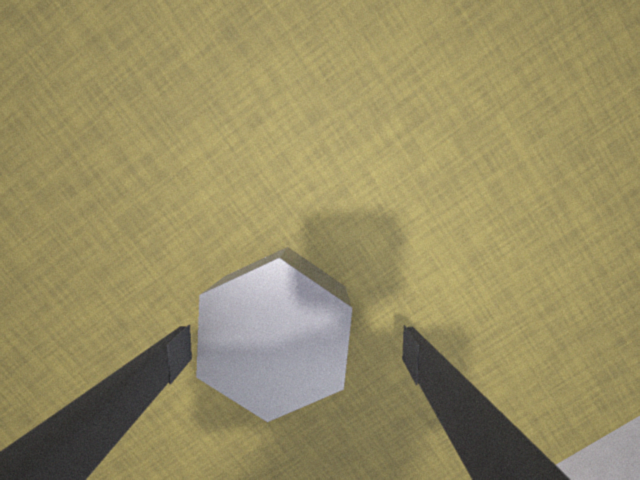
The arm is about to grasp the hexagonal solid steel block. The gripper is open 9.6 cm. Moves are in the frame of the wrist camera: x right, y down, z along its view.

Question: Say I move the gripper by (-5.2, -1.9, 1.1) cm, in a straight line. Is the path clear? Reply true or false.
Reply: false

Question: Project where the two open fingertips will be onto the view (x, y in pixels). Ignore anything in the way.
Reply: (96, 295) and (290, 295)

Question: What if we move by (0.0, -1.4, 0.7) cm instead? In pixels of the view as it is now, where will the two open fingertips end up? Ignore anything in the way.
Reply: (198, 306) and (398, 306)

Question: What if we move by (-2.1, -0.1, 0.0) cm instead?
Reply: (145, 340) and (357, 340)

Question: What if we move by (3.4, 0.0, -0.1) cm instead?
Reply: (265, 342) and (478, 343)

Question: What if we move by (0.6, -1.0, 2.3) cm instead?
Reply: (221, 308) and (400, 308)
